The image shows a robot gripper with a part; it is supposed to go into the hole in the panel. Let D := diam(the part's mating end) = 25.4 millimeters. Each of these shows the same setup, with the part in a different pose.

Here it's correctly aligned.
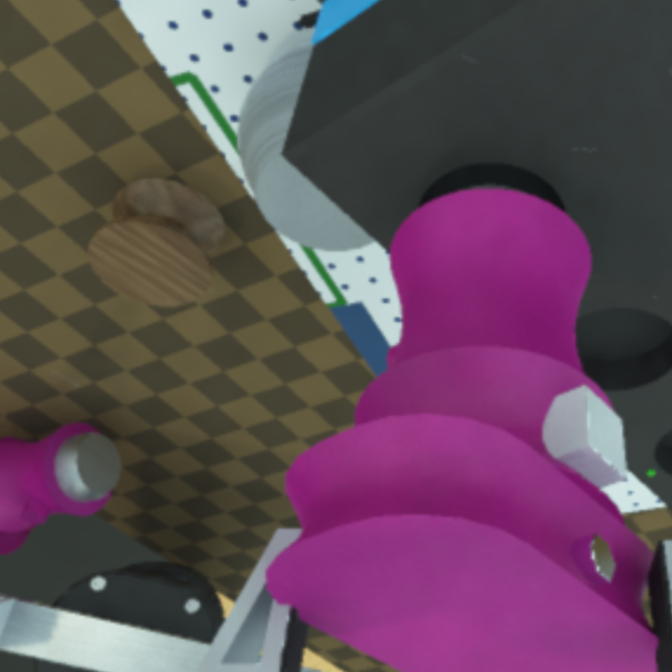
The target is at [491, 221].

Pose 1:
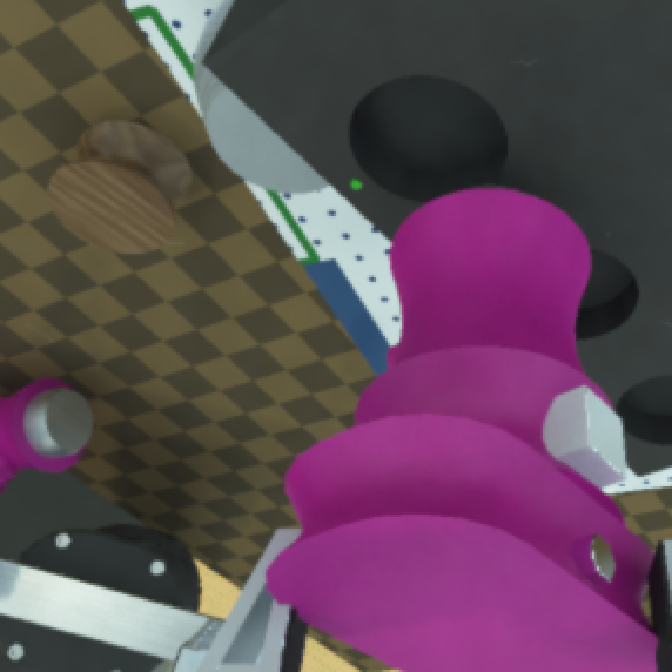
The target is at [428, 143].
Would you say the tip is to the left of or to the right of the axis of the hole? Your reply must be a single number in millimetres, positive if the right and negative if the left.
13.1
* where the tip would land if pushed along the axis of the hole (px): [492, 218]
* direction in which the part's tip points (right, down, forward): [0.02, -0.70, 0.71]
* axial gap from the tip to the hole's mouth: 3.6 mm

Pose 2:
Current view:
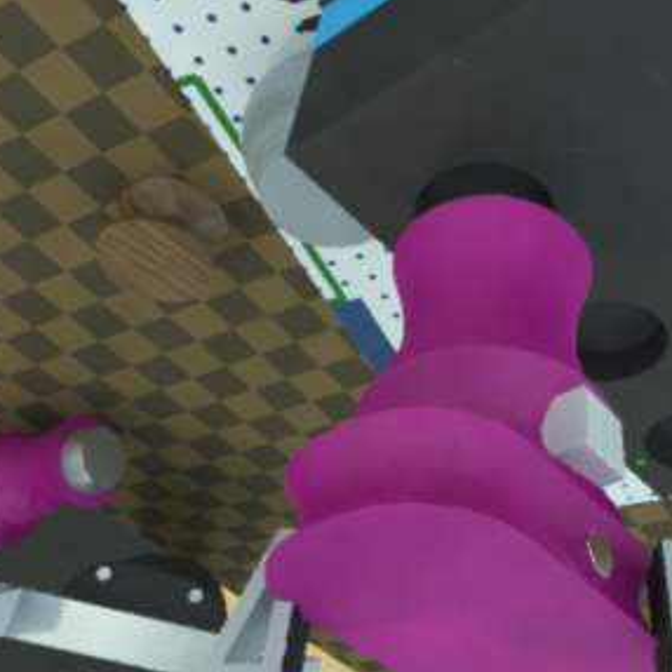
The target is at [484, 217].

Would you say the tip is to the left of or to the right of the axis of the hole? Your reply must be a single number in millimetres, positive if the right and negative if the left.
1.7
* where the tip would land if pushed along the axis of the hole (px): [494, 208]
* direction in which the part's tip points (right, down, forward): [0.03, -0.68, 0.74]
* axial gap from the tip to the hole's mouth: 9.0 mm

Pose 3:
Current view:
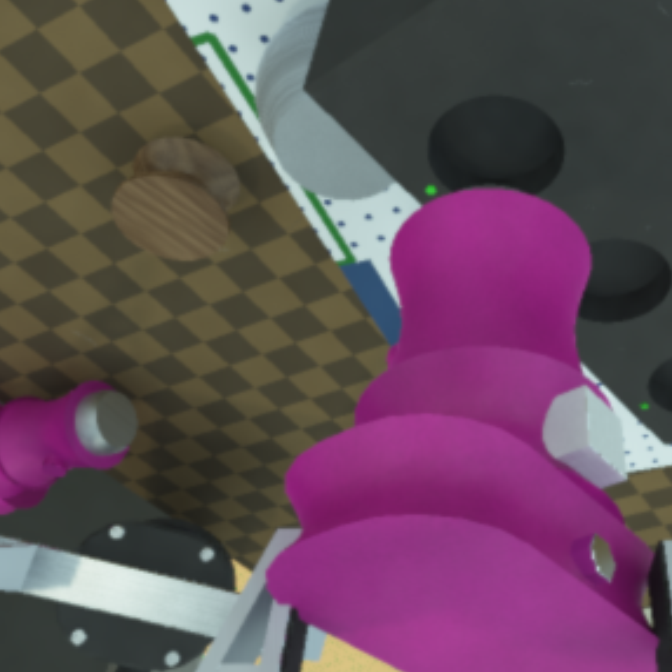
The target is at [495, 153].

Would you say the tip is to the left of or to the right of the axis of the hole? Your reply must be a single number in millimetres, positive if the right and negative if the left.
-0.4
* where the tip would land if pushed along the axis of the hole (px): [493, 153]
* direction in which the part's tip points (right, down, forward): [0.02, -0.70, 0.71]
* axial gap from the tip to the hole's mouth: 22.9 mm

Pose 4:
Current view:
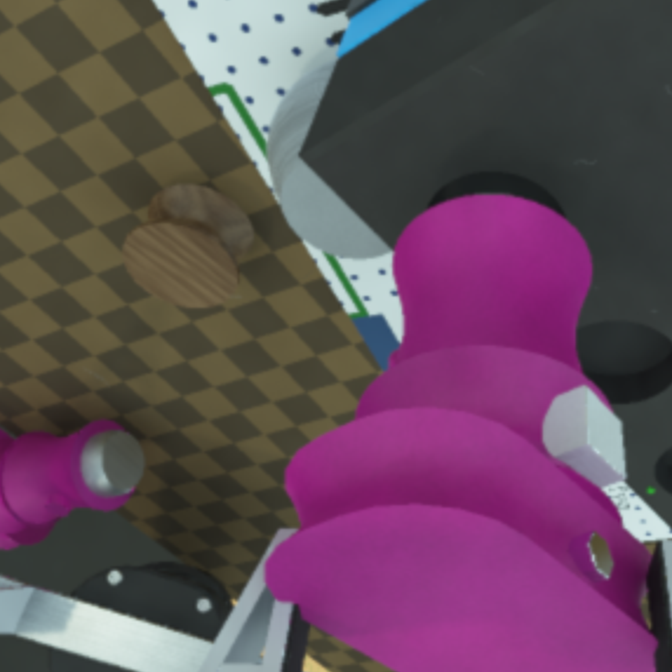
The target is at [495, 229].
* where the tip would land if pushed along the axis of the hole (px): [496, 215]
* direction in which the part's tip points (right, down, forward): [0.03, -0.68, 0.73]
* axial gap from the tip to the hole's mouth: 7.0 mm
